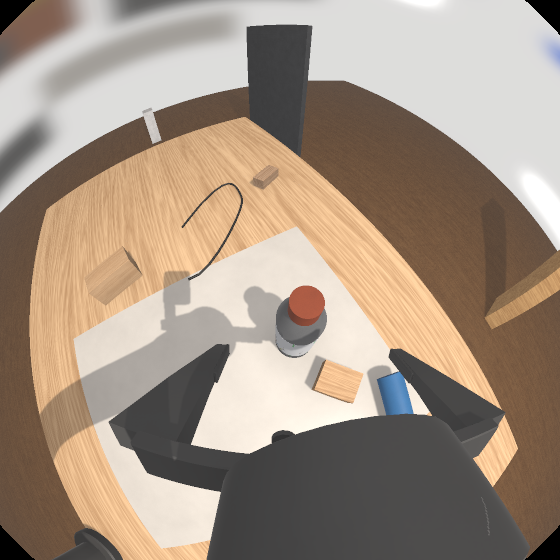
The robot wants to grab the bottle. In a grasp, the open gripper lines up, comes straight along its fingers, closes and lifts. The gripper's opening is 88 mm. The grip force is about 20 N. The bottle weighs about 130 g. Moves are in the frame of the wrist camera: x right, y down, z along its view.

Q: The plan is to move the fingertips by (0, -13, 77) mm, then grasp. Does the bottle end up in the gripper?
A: Yes
